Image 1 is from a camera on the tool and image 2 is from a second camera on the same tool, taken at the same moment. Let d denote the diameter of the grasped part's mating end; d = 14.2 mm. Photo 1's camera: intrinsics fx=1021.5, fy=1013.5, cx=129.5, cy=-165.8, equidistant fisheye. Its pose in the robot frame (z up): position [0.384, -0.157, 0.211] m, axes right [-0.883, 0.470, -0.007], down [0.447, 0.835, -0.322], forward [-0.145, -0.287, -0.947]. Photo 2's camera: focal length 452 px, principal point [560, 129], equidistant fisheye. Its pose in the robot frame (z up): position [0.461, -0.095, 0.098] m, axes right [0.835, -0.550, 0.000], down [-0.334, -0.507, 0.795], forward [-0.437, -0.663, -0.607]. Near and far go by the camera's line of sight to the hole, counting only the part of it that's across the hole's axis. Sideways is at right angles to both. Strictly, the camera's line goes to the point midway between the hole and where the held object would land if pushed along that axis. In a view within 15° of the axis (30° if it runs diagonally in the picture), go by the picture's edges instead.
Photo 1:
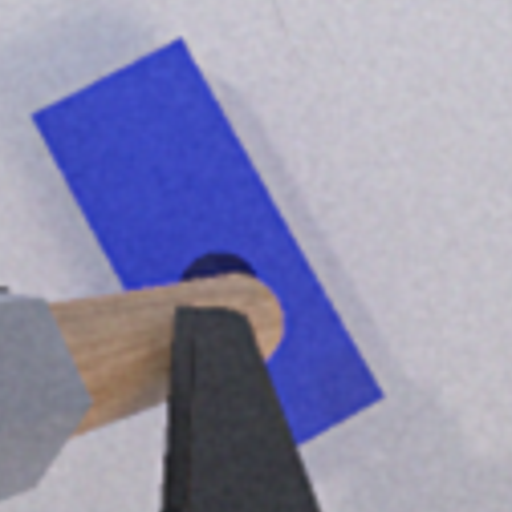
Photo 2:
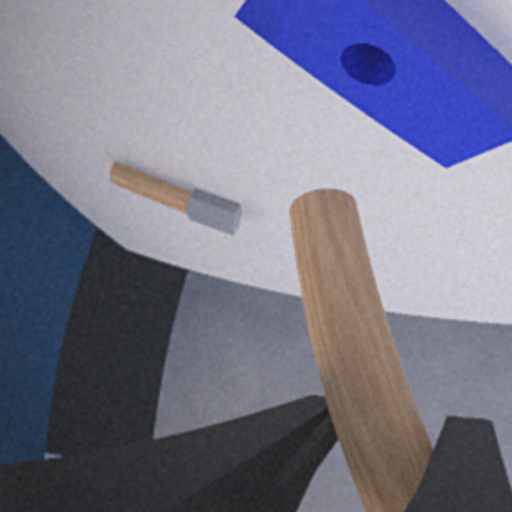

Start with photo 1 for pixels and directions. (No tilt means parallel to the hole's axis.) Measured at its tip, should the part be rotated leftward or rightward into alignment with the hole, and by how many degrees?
Leftward, 25°
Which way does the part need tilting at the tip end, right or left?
Left
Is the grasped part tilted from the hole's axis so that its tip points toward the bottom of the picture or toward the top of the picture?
Down
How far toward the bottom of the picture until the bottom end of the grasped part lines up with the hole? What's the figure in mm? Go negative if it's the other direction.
0
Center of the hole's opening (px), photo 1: [219, 290]
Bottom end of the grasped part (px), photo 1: [235, 322]
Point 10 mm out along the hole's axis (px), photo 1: [223, 297]
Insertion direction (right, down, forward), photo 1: [0.01, 0.32, 0.95]
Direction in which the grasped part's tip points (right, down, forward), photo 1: [0.43, 0.33, 0.84]
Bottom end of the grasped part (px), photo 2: [323, 209]
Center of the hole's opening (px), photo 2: [367, 65]
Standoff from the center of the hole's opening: 40 mm
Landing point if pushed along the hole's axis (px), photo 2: [370, 65]
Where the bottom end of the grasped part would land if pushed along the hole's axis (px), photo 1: [214, 289]
